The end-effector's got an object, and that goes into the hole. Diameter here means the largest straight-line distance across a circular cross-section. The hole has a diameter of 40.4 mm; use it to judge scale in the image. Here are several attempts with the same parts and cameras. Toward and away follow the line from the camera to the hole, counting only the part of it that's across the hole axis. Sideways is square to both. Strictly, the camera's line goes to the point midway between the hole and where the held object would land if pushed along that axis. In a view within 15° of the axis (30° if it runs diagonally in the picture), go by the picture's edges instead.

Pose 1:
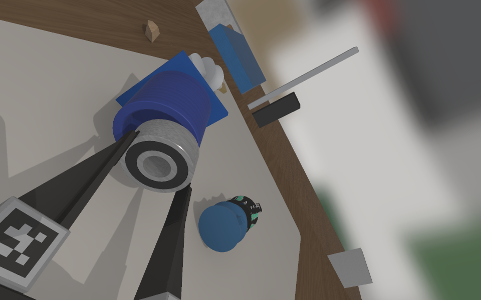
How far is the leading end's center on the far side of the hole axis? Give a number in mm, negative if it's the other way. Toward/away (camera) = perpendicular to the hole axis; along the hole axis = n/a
0.5
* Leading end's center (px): [166, 148]
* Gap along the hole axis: 1.8 mm

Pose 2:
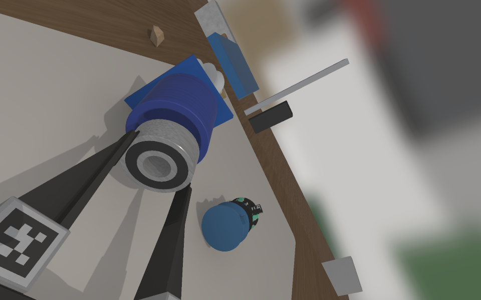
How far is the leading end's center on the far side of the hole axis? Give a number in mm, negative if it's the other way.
1.6
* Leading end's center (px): [166, 148]
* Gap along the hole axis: 6.9 mm

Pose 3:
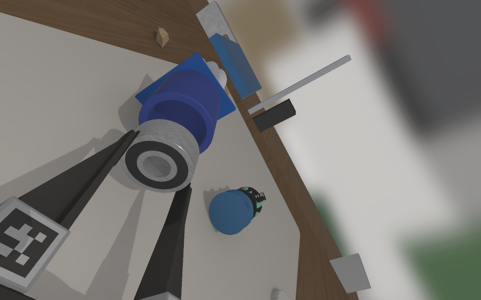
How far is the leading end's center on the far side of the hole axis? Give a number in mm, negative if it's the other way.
0.0
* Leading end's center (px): [166, 148]
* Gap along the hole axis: 23.9 mm

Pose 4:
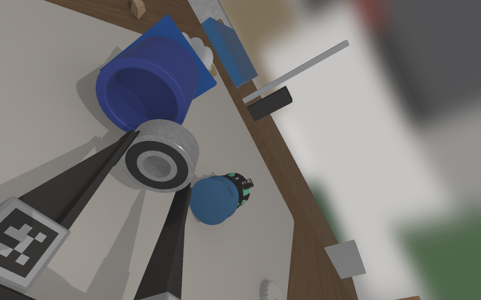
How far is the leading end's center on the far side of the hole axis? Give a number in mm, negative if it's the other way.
11.5
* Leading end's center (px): [166, 148]
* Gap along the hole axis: 12.2 mm

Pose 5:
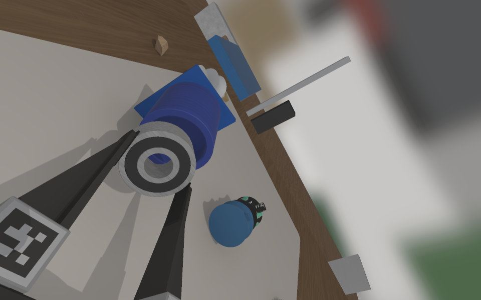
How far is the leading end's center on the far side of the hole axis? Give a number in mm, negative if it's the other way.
-1.8
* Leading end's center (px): [159, 153]
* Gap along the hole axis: 17.5 mm

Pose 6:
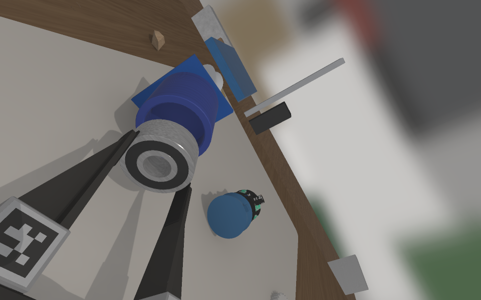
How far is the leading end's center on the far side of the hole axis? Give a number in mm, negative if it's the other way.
0.0
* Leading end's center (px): [165, 149]
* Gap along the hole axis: 21.0 mm
